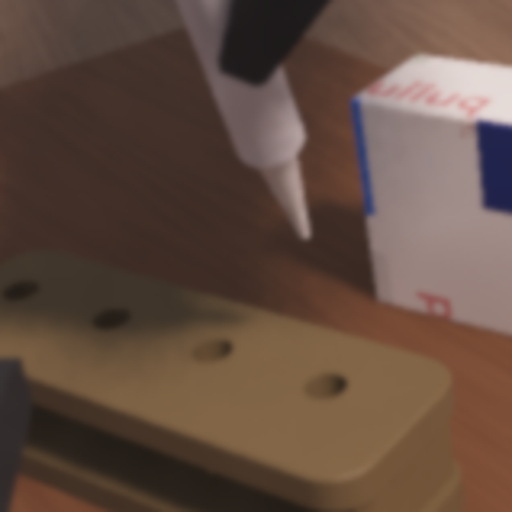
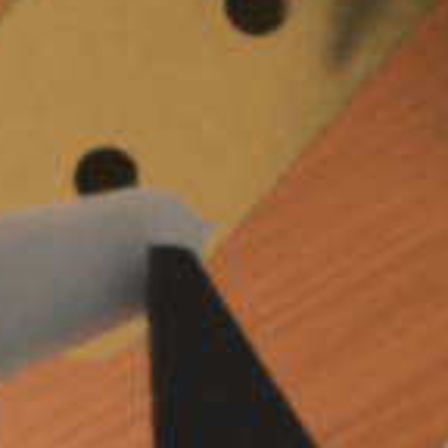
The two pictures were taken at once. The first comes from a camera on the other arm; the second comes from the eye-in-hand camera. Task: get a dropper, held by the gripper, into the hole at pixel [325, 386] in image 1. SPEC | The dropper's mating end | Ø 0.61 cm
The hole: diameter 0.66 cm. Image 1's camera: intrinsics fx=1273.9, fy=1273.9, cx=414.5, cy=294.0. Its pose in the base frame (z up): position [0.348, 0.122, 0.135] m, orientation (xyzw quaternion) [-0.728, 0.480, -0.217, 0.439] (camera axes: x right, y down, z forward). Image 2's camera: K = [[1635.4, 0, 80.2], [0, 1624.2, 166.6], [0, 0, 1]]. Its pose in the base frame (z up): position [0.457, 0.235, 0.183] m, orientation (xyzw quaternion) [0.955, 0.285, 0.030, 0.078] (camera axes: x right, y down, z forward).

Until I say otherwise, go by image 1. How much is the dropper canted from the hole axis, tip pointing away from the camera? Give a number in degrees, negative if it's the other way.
20
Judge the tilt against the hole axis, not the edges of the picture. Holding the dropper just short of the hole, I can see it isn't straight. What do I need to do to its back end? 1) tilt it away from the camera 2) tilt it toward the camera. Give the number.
1
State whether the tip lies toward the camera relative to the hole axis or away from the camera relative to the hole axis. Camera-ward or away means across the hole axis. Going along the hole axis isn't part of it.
away
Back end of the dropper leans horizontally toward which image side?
Left
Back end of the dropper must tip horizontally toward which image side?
Right
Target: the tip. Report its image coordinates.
(304, 235)
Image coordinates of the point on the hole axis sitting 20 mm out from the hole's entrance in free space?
(305, 272)
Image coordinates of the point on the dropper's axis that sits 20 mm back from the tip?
(270, 141)
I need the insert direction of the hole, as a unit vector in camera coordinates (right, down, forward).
[0.10, 0.85, 0.52]
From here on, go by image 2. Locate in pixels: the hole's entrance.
(106, 179)
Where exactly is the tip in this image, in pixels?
(211, 227)
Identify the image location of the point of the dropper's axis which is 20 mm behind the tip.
(143, 248)
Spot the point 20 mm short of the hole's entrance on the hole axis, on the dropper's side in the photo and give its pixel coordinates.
(113, 219)
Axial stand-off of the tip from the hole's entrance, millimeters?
21.4 mm
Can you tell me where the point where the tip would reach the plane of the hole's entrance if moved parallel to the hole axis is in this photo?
(191, 183)
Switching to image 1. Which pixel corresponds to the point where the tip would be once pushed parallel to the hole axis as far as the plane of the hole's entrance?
(325, 355)
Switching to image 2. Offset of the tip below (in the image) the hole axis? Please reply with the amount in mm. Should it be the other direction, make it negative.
0.4
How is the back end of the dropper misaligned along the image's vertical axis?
Tilted up
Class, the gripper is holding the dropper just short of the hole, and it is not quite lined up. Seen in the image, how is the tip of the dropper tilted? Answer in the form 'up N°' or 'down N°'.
down 6°
